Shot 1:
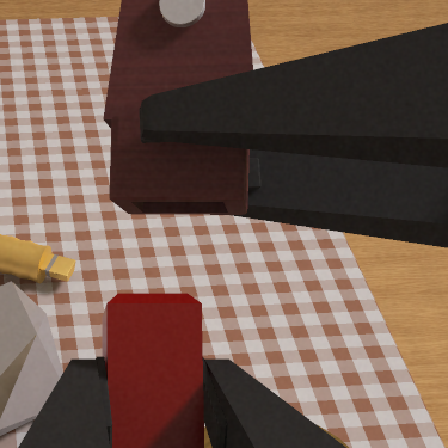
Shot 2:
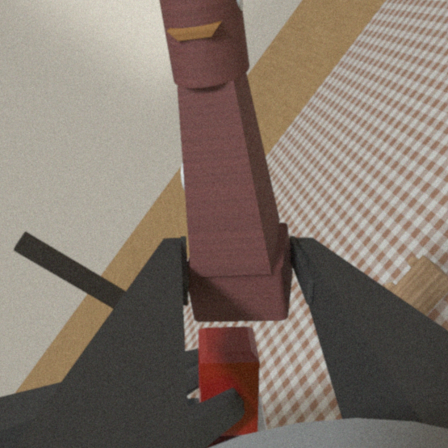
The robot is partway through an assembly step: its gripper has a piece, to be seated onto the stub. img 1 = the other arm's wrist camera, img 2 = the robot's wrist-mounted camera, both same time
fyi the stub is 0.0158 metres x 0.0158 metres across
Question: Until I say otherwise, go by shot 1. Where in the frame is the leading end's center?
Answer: (181,207)
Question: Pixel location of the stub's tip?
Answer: (149,299)
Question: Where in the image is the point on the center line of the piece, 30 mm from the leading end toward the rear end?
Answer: (186,40)
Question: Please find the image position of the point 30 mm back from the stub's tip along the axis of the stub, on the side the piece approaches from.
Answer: (147,133)
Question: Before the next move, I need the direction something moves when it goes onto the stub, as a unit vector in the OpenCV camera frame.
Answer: [0.00, 0.99, -0.13]
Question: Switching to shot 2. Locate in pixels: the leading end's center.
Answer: (245,295)
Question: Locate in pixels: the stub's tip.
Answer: (227,339)
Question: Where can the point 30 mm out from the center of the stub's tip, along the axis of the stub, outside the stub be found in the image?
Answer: (228,240)
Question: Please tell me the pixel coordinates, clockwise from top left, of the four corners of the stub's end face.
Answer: (205,327), (246,326), (251,351), (207,352)
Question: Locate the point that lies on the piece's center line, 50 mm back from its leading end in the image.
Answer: (216,105)
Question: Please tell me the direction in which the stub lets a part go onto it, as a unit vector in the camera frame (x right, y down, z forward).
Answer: [0.02, 0.91, 0.41]
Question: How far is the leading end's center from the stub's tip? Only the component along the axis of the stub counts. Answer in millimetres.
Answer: 18 mm
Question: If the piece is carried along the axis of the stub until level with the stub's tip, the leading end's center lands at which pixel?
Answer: (244,352)
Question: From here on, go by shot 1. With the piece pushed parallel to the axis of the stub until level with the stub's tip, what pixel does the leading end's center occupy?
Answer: (182,303)
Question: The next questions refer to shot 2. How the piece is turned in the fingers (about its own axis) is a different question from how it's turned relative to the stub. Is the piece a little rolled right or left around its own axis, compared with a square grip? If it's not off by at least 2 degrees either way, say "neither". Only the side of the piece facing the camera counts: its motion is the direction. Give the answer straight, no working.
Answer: Left
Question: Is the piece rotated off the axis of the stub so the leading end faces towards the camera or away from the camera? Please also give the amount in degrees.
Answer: Away, 3 degrees
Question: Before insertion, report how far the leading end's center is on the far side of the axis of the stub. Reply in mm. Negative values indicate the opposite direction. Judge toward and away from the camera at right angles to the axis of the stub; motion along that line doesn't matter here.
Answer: -6
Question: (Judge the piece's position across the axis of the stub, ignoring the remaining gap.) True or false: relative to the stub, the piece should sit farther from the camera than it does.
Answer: True
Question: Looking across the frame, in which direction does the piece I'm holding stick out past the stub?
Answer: To the right.
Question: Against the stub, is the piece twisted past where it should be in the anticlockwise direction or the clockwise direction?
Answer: clockwise
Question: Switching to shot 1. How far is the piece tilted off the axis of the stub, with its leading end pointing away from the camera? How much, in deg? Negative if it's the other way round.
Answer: 8
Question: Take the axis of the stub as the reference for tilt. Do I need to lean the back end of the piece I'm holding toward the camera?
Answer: No.
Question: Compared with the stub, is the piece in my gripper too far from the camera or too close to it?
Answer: It's too far from the camera.
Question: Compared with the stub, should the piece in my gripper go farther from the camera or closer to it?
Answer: It should go closer to the camera.
